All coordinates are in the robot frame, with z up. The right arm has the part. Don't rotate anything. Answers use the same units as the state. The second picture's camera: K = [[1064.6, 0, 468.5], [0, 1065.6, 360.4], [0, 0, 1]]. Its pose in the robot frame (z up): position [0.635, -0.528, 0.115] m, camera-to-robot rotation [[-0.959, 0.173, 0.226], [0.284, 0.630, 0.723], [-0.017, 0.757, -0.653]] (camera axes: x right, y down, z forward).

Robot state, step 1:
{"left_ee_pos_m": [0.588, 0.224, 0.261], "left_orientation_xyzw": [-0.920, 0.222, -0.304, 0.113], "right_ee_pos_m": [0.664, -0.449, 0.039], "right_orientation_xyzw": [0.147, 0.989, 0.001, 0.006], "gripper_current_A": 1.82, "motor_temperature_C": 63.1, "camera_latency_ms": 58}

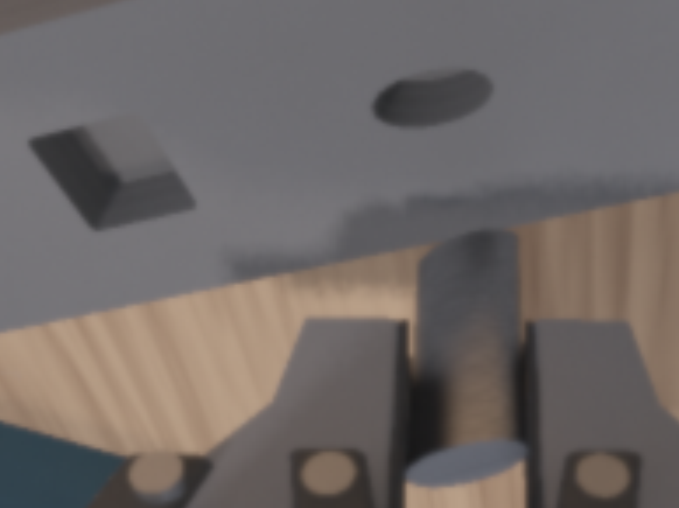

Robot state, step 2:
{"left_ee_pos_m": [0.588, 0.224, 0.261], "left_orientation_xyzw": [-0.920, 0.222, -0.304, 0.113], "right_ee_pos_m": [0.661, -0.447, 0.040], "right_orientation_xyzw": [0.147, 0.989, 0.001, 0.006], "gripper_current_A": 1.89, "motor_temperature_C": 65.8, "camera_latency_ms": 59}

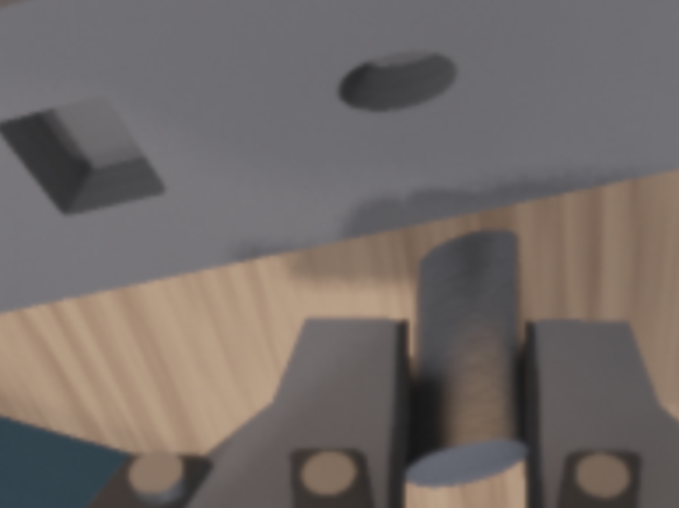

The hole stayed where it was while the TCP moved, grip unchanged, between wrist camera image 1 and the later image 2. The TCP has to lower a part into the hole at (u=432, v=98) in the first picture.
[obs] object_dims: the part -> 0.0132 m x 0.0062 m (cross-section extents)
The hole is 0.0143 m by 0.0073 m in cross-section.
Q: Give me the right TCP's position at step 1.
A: [0.664, -0.449, 0.039]
